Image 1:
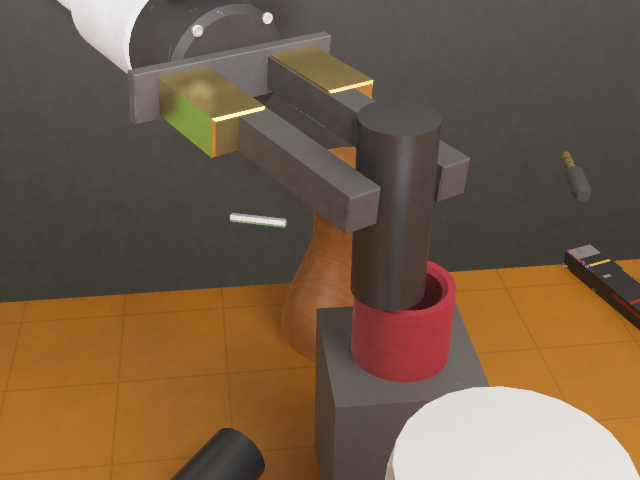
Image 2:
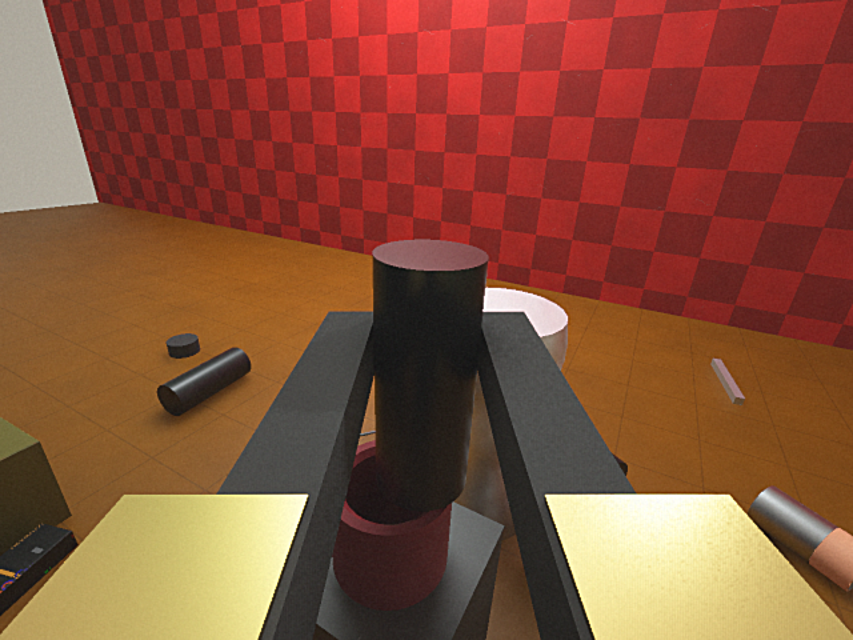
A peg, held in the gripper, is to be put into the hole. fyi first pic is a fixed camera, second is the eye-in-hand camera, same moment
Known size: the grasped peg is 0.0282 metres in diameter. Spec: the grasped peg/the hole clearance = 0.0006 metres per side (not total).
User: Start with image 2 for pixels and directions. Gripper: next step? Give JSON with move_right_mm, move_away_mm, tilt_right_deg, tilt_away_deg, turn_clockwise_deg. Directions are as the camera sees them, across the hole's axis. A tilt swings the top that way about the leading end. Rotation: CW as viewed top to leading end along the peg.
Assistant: {"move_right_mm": -9.4, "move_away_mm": -0.1, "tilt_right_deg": 0, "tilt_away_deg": 0, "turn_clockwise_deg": 0}
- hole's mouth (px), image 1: (405, 284)
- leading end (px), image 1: (387, 288)
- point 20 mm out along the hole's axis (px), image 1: (408, 240)
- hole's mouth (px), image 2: (390, 480)
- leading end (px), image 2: (421, 474)
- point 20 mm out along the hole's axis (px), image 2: (391, 429)
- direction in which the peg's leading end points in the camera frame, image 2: [-0.04, 0.91, 0.41]
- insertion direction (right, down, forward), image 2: [-0.04, 0.91, 0.41]
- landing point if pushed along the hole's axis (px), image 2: (420, 480)
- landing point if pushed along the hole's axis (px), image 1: (387, 293)
